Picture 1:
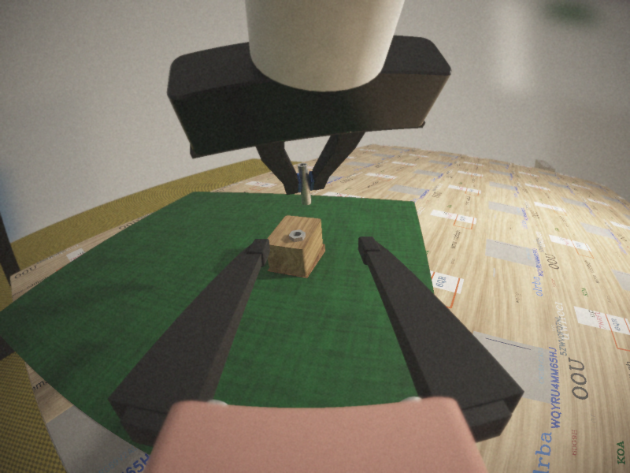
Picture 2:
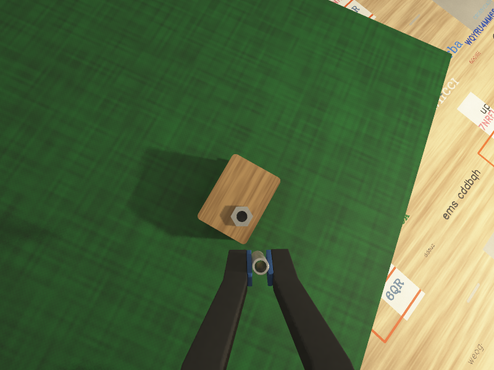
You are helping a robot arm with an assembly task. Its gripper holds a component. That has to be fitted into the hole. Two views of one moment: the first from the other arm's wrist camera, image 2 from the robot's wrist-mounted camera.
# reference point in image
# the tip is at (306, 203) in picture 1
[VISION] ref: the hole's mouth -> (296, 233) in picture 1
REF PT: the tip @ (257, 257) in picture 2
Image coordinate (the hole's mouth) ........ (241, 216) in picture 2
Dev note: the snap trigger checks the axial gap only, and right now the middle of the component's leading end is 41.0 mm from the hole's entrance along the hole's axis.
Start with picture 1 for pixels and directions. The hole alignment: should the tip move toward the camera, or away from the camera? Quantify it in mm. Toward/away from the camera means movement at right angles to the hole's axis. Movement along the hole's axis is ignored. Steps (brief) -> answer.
Tip at (306, 203), hole at (296, 233)
Gap along the axis ≈ 41.0 mm
Pushed straight in, it lands at (310, 246)
Its miss has a component of 13.6 px toward the camera
Scale that way ≈ 0.63 px/mm
Offset = 13.6 / 0.63 = 21.6 mm
So: 21.6 mm away

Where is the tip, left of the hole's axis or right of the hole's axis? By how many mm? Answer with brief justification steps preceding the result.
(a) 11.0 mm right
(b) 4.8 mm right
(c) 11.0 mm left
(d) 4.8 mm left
Tip at (306, 203), hole at (296, 233)
Gap along the axis ≈ 41.0 mm
Pushed straight in, it lands at (310, 246)
Its miss has a component of 12.4 px right
Scale that way ≈ 1.13 px/mm
Offset = 12.4 / 1.13 = 11.0 mm
So: a
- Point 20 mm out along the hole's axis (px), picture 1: (294, 214)
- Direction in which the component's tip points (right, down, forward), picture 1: [0.08, 0.83, 0.55]
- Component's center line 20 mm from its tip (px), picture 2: (259, 262)
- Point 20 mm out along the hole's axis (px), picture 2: (241, 216)
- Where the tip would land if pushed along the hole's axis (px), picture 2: (254, 249)

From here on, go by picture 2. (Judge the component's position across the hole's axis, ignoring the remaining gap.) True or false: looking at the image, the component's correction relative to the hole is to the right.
False

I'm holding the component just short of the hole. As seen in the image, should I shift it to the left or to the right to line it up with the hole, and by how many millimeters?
To the left, 8.7 mm
